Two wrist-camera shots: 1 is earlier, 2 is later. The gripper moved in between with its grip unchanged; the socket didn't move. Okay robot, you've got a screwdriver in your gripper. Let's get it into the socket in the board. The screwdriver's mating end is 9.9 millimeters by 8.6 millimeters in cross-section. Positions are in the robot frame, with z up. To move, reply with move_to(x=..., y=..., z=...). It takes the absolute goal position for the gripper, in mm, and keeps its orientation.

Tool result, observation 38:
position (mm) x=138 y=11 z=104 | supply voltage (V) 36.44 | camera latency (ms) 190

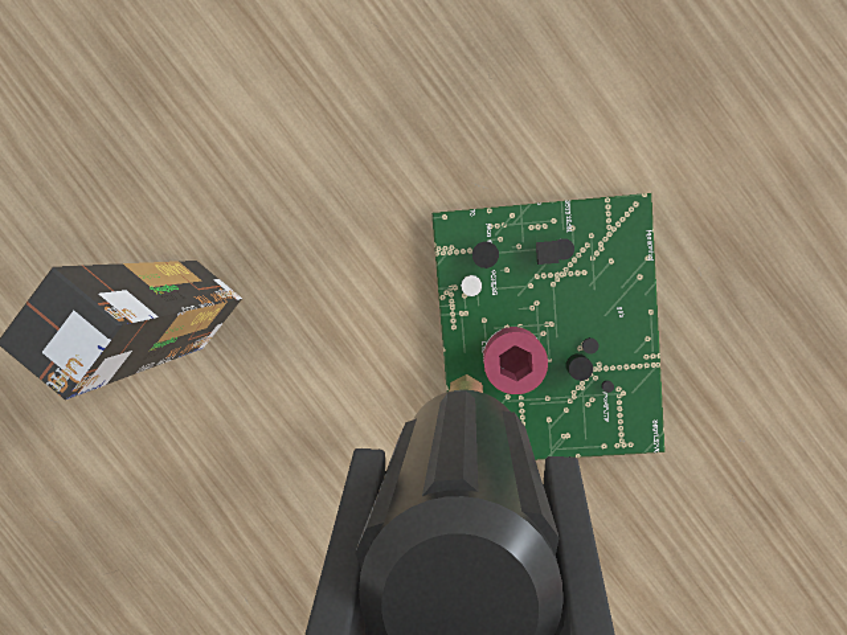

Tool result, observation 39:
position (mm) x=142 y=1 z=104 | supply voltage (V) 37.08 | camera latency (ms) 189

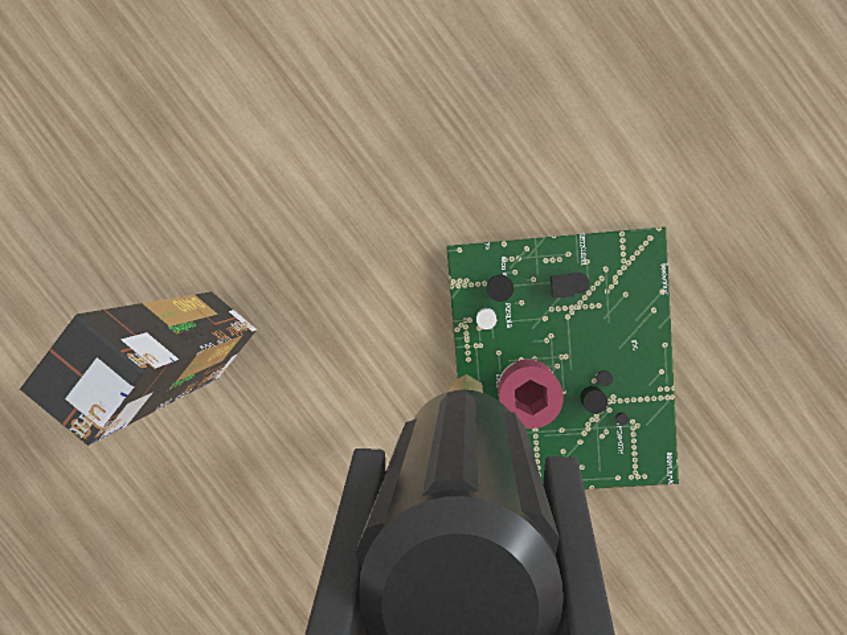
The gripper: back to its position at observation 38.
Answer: move_to(x=138, y=11, z=104)

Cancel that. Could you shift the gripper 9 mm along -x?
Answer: move_to(x=133, y=1, z=104)
